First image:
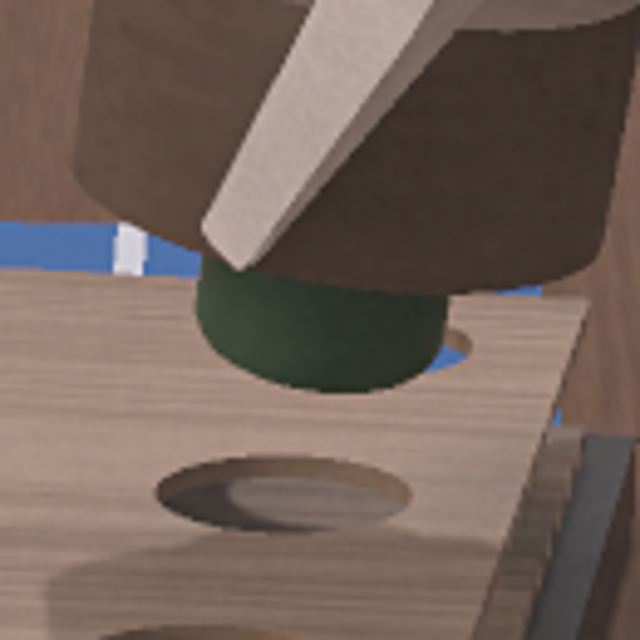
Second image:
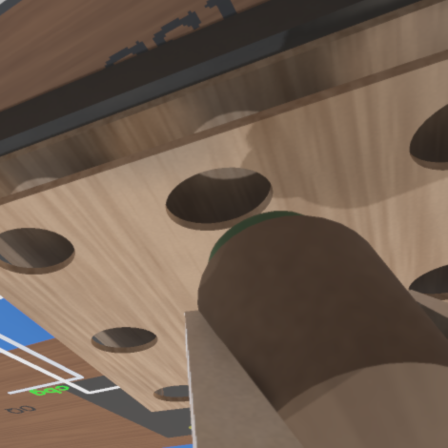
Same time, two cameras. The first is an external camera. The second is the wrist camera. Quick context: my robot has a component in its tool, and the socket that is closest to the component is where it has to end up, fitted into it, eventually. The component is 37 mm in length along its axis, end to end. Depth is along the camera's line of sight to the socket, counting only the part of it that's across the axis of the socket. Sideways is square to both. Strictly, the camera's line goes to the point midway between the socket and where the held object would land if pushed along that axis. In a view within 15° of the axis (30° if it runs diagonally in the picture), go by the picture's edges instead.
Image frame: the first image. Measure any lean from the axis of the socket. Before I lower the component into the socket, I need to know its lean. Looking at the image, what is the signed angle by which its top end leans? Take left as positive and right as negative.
-7°
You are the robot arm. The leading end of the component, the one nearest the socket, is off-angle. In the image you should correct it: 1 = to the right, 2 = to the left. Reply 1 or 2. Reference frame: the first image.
1
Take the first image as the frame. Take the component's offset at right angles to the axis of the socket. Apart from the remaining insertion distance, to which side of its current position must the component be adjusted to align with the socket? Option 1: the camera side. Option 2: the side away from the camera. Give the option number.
2
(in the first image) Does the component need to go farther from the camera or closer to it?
Farther from the camera, by 7 mm.
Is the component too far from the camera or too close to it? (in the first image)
Too close to the camera, by 7 mm.
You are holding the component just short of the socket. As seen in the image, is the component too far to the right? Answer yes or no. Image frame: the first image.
Yes
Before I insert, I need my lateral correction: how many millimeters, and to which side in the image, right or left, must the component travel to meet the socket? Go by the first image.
3 mm, left
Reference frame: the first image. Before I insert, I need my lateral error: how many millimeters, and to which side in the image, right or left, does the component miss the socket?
3 mm, right
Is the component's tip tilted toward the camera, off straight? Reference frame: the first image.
No.
